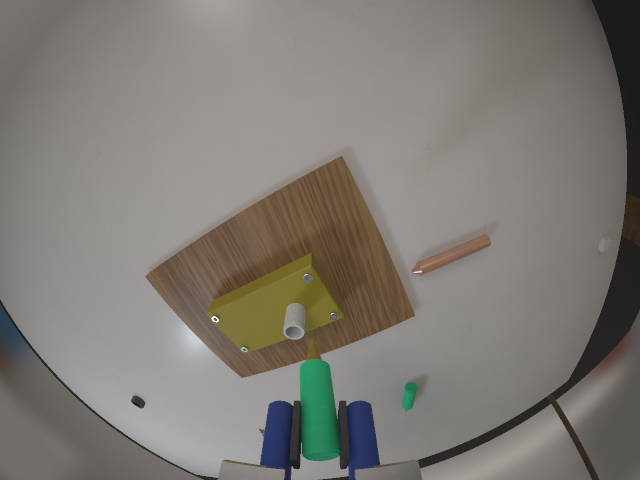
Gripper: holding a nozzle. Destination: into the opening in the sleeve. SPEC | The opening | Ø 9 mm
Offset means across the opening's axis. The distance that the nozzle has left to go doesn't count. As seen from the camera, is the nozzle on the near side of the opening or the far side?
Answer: near

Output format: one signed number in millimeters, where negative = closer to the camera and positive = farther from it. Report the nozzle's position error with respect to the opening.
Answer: -7.5

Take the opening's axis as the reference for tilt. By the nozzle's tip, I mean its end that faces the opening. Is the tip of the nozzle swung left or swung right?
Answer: It's swung left.

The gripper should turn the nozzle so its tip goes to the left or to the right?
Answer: So the tip goes to the right.

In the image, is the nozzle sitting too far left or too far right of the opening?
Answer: Right

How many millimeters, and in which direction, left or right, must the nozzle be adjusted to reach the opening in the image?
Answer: 9.9 mm, left

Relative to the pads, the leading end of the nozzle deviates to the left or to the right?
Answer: Left
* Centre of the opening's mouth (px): (293, 332)
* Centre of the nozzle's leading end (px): (312, 339)
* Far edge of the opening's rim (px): (293, 338)
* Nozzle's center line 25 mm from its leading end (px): (315, 381)
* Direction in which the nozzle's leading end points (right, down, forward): [-0.07, -0.40, 0.91]
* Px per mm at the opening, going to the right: 1.8
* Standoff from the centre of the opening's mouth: 12.0 mm
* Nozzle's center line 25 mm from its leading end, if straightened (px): (312, 381)
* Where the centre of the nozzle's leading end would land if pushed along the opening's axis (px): (312, 323)
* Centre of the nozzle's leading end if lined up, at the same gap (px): (292, 348)
